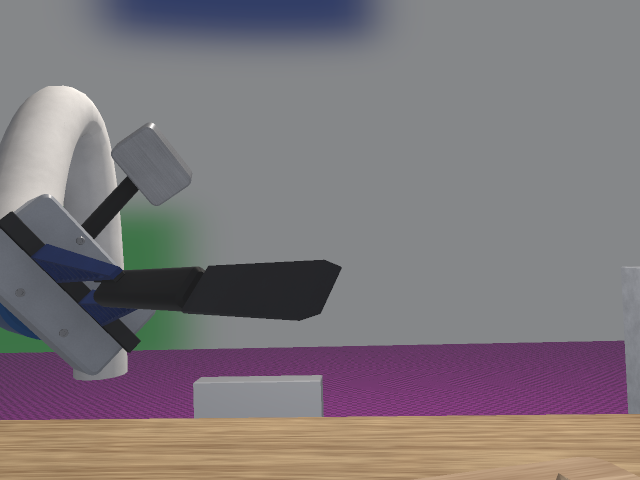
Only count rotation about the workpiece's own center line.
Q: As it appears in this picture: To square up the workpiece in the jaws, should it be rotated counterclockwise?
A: no
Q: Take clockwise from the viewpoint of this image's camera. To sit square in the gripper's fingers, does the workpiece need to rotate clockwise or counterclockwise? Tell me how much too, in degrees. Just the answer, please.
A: clockwise, 10.7°
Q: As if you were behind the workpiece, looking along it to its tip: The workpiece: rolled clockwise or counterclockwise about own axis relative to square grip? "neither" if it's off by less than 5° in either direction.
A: clockwise
